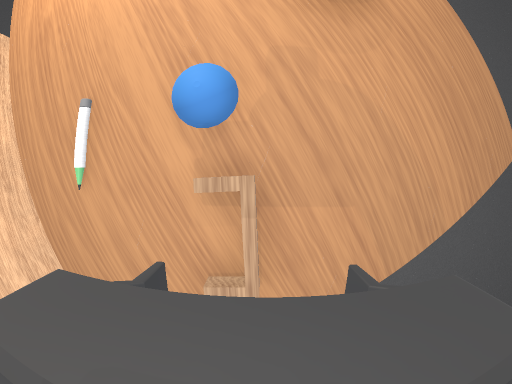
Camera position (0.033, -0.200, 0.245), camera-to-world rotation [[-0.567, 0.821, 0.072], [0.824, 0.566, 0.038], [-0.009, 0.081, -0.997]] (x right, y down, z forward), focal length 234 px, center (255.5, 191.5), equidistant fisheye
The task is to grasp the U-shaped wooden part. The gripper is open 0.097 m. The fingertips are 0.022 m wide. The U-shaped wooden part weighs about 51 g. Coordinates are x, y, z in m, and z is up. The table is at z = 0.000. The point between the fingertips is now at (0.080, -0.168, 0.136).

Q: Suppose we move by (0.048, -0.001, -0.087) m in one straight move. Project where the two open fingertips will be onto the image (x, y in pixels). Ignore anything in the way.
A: (176, 275) and (279, 279)

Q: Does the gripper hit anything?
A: No.

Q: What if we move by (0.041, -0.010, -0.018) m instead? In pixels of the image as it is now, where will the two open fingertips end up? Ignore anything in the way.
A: (139, 300) and (283, 311)

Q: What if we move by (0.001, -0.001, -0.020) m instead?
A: (175, 267) and (332, 269)

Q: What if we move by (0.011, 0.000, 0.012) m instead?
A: (150, 303) and (340, 309)

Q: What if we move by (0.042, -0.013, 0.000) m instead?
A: (123, 311) and (280, 327)
